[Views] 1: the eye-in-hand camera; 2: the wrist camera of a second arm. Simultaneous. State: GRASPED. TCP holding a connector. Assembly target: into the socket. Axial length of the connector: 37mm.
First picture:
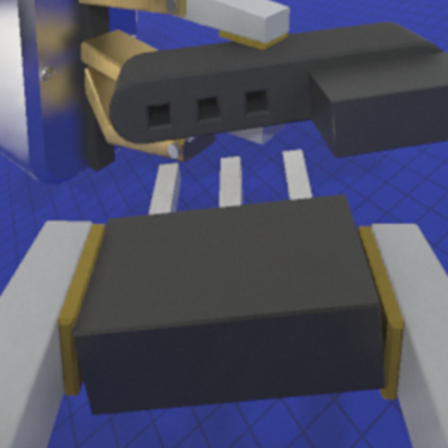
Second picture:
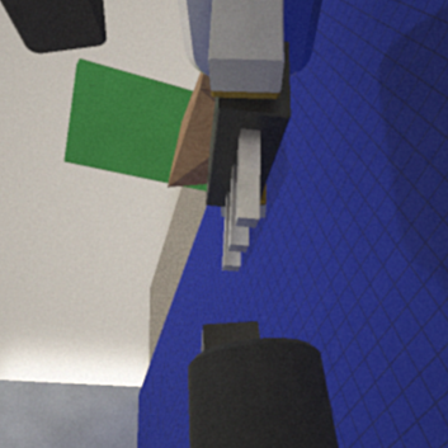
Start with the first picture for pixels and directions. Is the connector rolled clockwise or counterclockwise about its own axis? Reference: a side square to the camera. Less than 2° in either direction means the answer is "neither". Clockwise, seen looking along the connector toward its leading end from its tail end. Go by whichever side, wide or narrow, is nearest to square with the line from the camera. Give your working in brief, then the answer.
Across its leading end, its midline runs from (161, 173) to (302, 158)
Square to the camera, that would run from (160, 165) to (302, 166)
So it's rolled about 7° counterclockwise
Final answer: counterclockwise
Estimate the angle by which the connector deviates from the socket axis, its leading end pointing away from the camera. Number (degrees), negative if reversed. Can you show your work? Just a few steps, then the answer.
Leading end at (231, 165)
30 mm back along its center line: (230, 309)
If it were straight, that would be at (257, 284)
The difference has a component of 19.8 px away from the camera
At about 6.75 px/mm, that's 19.8 / 6.75 = 2.9 mm
Its tail end leans asin(2.9 / 30) = 6° that way, so its leading end points towards the camera
Final answer: -6
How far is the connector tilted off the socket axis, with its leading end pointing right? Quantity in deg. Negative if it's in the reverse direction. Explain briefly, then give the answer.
Leading end at (231, 165)
30 mm back along its center line: (230, 309)
If it were straight, that would be at (257, 284)
The difference has a component of 31.6 px left
At about 7.48 px/mm, that's 31.6 / 7.48 = 4.2 mm
Its tail end leans asin(4.2 / 30) = 8° that way, so its leading end points right
Final answer: +8
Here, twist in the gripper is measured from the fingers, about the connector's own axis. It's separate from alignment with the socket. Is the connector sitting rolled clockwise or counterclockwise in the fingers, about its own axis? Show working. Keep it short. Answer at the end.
Across its leading end, its midline runs from (161, 173) to (302, 158)
Square in the fingers, that would run from (160, 165) to (302, 166)
So it's rolled about 7° counterclockwise
Final answer: counterclockwise
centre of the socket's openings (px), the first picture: (208, 109)
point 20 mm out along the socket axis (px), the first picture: (216, 150)
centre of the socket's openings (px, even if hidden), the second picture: (251, 382)
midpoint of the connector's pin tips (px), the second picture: (238, 248)
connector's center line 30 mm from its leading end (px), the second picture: (242, 125)
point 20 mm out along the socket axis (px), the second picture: (239, 269)
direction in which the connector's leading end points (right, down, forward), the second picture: [-0.03, 0.90, -0.43]
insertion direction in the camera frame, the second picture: [0.10, 0.84, -0.53]
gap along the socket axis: 25.7 mm
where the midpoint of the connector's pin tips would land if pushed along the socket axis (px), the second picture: (252, 385)
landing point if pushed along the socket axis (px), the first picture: (219, 109)
